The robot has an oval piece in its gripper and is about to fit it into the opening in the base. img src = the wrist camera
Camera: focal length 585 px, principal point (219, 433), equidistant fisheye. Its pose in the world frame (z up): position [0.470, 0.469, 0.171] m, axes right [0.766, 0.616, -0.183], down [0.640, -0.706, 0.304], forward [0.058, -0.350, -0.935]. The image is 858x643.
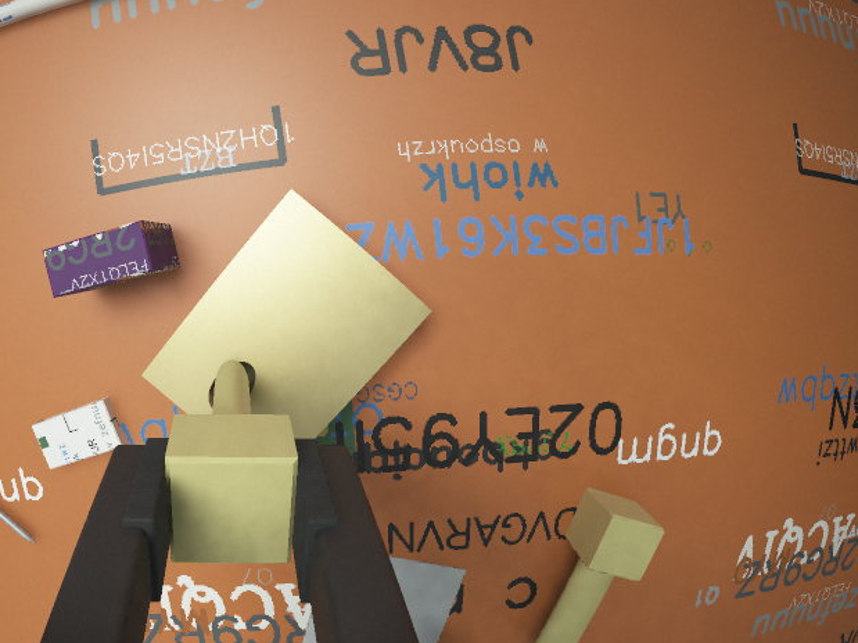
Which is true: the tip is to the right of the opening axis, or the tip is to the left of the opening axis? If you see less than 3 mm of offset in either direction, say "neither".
neither
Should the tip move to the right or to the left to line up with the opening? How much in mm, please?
Left, 0.5 mm
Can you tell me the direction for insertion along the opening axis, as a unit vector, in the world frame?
[0.00, 0.00, -1.00]
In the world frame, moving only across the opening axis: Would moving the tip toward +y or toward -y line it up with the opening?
-y
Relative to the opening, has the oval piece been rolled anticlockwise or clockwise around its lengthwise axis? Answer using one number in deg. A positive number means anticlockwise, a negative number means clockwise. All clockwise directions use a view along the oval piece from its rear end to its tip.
38
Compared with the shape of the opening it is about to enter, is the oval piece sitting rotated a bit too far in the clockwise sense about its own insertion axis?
No
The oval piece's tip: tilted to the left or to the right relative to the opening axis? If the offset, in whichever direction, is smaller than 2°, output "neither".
Left
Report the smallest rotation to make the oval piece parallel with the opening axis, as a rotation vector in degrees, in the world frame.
[0, -12, 0]
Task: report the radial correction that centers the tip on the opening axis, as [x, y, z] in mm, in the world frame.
[0.0, -0.9, 0.0]
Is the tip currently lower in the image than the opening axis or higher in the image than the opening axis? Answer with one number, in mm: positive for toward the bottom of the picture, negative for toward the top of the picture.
-0.7
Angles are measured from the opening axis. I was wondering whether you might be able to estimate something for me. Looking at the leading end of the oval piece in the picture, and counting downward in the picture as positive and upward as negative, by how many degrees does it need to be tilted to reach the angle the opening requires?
+7°
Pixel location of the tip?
(231, 387)
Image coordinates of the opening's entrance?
(231, 387)
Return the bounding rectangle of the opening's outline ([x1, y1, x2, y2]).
[208, 361, 255, 412]
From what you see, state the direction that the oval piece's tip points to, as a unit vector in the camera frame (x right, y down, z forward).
[0.02, -0.42, 0.91]
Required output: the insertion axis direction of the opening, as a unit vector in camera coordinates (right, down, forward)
[0.18, -0.30, 0.93]
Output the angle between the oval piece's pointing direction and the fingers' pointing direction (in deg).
0°
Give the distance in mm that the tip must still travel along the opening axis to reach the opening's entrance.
3.1 mm
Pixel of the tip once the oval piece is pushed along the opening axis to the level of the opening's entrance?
(233, 385)
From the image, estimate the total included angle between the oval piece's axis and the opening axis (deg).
12°
